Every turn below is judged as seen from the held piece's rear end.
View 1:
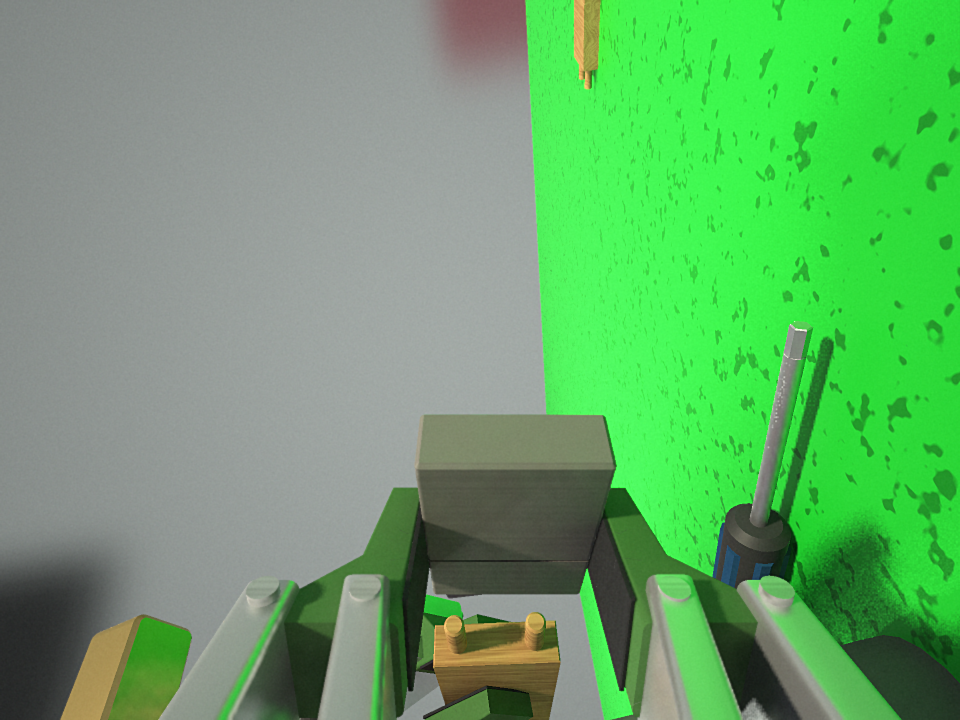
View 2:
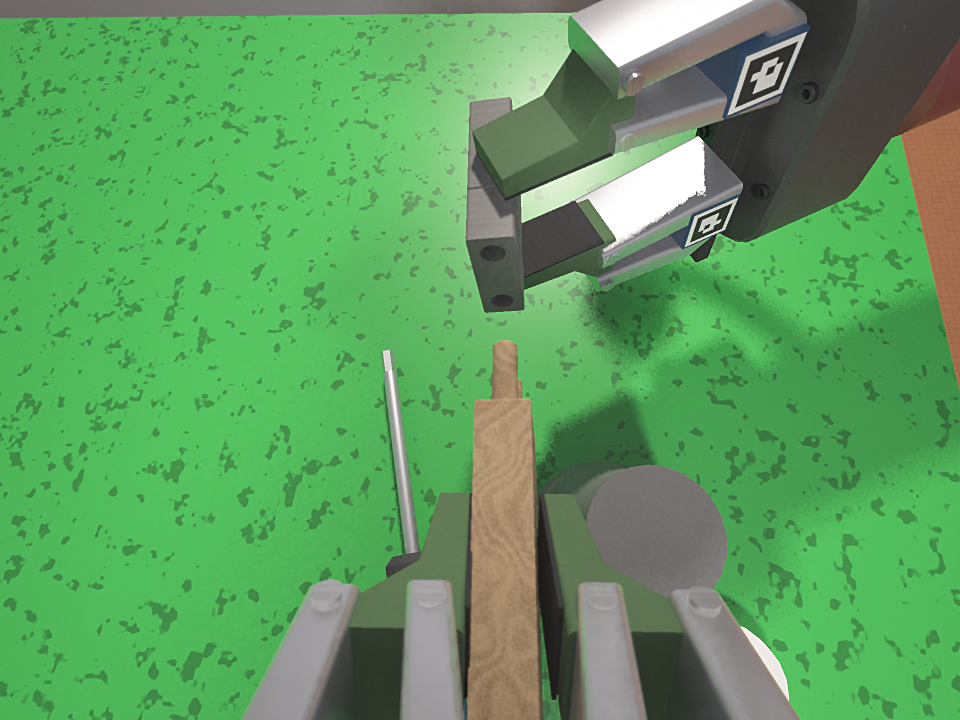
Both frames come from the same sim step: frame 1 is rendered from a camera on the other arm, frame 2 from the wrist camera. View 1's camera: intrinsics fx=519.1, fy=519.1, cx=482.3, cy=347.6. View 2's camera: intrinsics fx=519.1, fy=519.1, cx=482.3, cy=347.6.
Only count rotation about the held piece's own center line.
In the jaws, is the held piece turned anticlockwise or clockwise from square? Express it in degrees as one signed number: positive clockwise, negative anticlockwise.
-7.1
